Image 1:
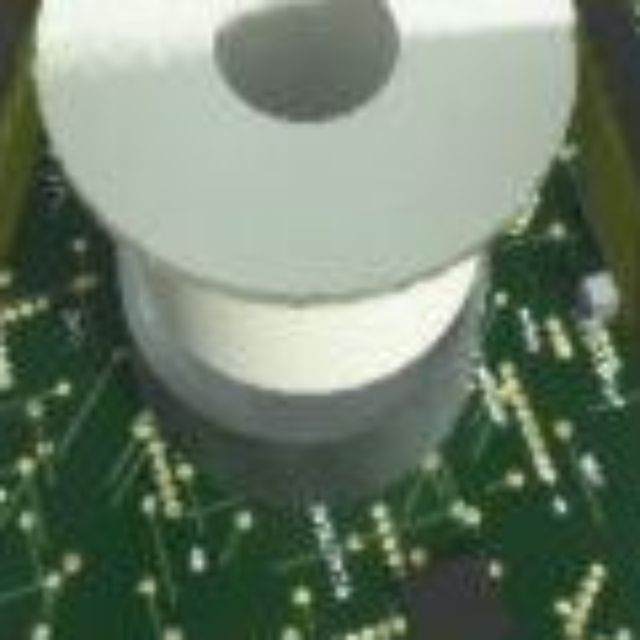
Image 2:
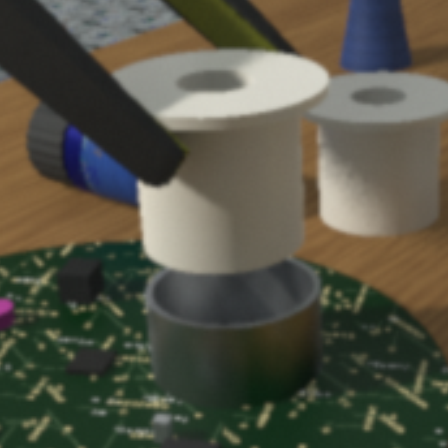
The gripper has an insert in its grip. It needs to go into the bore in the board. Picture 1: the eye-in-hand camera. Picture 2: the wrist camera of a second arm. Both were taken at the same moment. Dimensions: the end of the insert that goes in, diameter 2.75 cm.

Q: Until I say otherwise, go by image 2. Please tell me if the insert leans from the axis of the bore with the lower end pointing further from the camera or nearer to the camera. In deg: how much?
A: 0°

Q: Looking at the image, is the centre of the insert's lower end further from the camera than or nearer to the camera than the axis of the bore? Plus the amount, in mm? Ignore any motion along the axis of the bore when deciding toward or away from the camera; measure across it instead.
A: Further, 0.5 mm
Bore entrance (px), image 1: (304, 261)
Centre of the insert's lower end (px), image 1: (306, 224)
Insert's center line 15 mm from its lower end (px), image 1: (306, 133)
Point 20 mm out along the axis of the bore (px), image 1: (304, 146)
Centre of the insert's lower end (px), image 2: (224, 239)
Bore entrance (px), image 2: (233, 287)
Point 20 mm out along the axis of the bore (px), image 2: (226, 180)
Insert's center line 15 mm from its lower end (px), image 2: (219, 157)
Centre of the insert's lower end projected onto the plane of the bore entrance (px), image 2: (227, 286)
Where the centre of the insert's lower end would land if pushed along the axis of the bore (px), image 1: (306, 273)

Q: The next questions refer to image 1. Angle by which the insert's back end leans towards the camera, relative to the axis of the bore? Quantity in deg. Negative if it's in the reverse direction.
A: 0

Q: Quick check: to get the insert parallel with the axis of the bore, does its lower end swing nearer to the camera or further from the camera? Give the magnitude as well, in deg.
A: 0°
